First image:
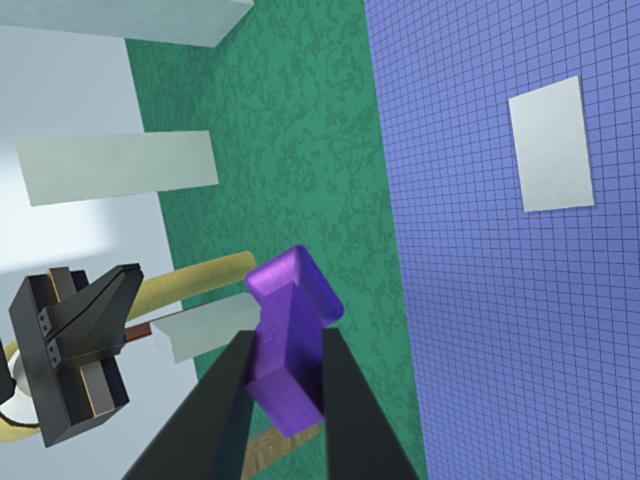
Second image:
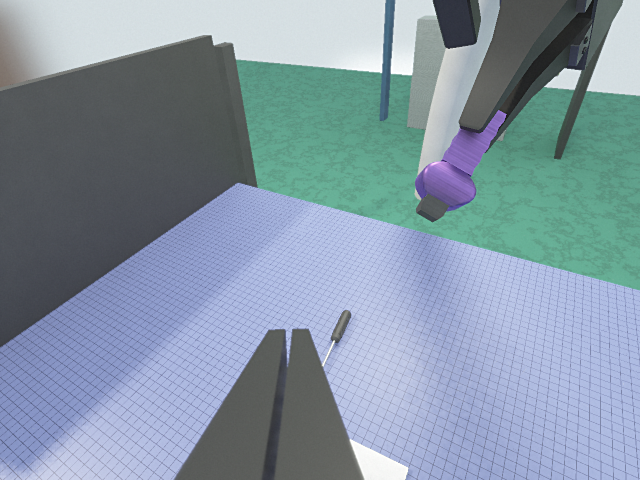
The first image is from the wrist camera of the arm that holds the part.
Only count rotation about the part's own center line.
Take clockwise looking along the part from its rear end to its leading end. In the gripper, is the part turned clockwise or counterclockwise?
counterclockwise
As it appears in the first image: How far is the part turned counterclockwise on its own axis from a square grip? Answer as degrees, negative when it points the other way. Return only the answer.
+30
